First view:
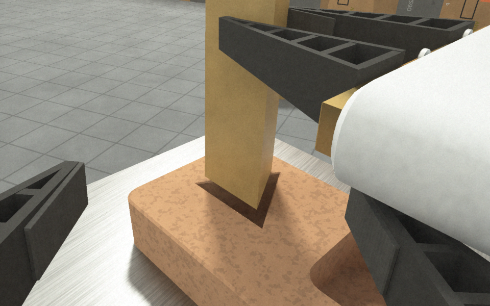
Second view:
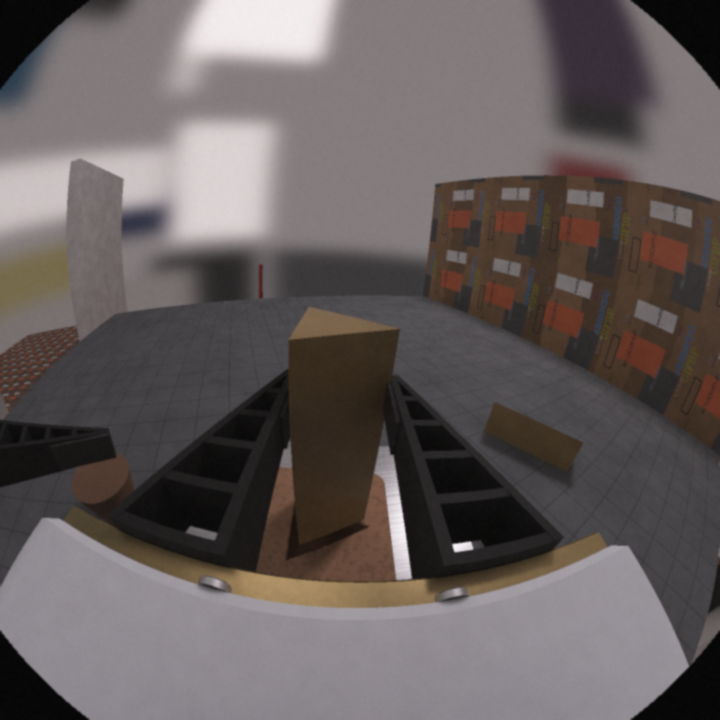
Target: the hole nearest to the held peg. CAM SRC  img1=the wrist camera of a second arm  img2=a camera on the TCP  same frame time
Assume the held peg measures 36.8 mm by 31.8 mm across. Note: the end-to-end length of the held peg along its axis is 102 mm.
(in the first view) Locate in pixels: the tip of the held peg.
(244, 183)

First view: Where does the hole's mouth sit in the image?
(246, 192)

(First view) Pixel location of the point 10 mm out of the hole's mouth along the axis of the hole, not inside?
(246, 176)

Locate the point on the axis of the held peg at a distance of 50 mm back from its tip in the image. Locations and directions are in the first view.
(250, 91)

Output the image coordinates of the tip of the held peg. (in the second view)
(323, 517)

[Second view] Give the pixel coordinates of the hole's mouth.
(317, 524)

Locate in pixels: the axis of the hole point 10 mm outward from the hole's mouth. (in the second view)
(316, 514)

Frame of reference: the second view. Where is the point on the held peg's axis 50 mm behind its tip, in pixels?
(326, 448)

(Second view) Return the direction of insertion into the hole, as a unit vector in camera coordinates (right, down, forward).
[-0.08, 0.91, 0.41]

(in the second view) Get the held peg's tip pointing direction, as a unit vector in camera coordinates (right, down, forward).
[-0.10, 0.91, 0.40]

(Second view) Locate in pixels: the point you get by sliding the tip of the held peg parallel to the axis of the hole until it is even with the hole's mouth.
(323, 518)

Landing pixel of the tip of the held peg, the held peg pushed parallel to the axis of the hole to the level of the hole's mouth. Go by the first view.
(244, 186)

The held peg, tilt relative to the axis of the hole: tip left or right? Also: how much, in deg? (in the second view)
Left, 1°

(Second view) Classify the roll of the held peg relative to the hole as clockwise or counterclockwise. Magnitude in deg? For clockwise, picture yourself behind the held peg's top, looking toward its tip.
0°

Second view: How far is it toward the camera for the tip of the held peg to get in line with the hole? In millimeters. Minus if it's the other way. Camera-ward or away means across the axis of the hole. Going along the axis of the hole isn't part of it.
4.0

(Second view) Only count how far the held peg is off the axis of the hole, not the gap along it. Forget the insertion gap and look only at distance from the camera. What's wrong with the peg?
Too far from the camera.

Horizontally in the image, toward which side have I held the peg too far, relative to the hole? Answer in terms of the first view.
The left.

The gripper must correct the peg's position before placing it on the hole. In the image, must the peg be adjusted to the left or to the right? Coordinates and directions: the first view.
To the right

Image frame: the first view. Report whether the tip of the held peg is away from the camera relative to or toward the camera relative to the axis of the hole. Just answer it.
Away

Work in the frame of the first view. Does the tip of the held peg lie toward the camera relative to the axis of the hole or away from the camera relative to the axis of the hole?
Away
